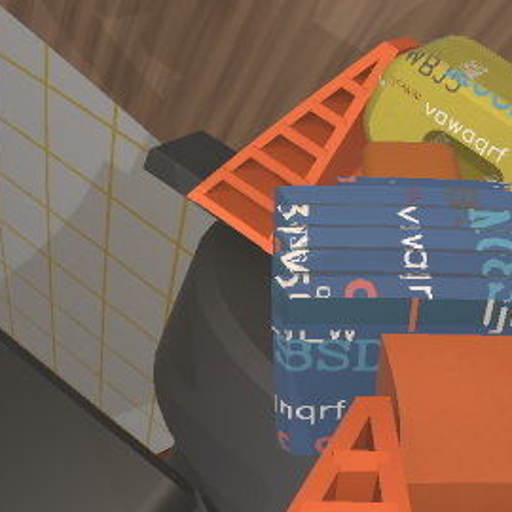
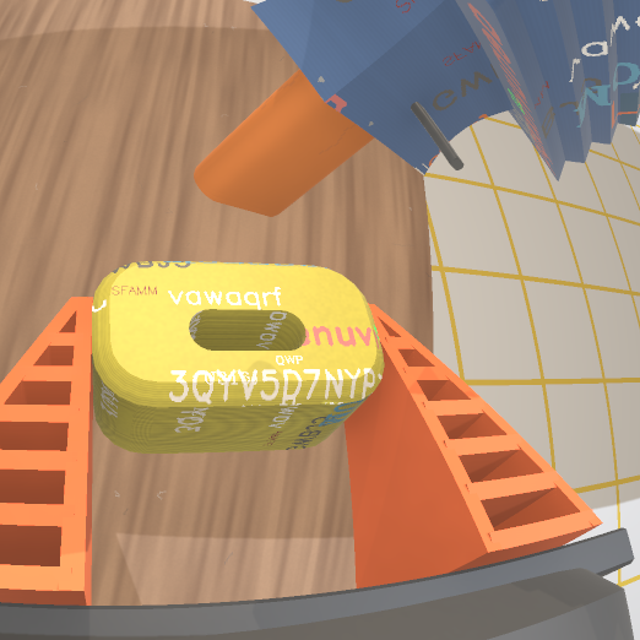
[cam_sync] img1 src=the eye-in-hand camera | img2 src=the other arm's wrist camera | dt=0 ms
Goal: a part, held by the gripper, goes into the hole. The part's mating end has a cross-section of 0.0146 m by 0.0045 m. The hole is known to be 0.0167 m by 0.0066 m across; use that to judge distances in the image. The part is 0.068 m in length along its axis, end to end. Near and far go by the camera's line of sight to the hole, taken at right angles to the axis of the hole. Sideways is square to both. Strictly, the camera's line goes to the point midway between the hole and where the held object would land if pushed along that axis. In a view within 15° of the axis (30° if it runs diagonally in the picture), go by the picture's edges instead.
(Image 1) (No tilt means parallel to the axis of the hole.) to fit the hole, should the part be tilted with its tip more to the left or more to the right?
right
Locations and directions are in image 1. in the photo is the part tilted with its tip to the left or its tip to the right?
left
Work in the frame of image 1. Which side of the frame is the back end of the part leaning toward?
Right
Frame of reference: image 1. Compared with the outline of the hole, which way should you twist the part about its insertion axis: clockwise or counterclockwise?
Twist it clockwise.
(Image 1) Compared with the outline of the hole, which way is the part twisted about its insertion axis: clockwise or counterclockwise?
It's twisted counterclockwise.
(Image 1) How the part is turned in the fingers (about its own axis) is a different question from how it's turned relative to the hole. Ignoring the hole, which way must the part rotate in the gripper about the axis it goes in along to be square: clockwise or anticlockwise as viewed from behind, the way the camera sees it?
clockwise
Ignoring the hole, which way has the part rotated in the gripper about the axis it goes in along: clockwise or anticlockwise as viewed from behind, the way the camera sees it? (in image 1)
anticlockwise
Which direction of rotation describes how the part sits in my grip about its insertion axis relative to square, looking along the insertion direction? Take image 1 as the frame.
Counterclockwise
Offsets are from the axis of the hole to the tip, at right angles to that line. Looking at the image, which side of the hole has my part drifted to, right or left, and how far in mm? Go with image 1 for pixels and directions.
Left, 2 mm
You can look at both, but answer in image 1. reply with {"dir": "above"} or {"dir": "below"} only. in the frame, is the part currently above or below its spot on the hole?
{"dir": "above"}
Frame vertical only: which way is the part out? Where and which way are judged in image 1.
Toward the top
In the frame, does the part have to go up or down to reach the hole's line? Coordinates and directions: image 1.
It has to go down in the frame.
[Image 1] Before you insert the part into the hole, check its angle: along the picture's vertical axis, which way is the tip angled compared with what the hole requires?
Up
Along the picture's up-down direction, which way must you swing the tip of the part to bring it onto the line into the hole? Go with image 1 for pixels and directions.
Downward
